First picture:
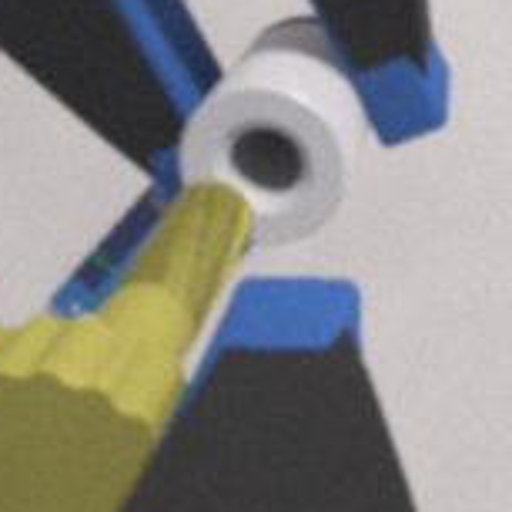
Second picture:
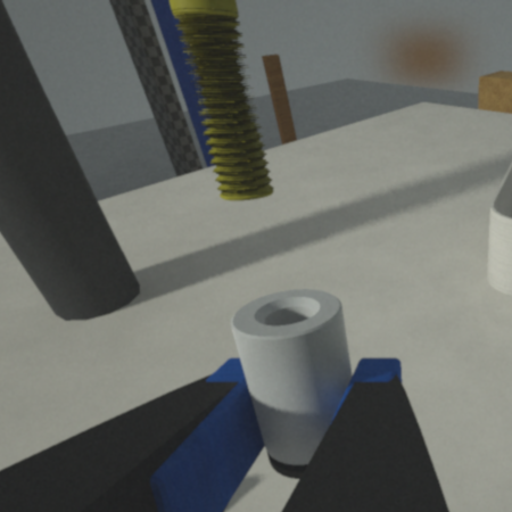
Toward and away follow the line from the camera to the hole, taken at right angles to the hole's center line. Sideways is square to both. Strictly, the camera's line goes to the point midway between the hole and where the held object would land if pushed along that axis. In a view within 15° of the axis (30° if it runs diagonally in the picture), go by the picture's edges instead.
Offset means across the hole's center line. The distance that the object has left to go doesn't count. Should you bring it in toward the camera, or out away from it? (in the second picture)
Out away from it
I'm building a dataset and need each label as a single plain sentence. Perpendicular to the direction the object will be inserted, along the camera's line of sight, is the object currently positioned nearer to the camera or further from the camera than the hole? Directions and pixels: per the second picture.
It is positioned nearer to the camera.
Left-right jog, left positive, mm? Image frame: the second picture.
-2.3 mm
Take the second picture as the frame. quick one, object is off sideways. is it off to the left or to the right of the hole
to the left
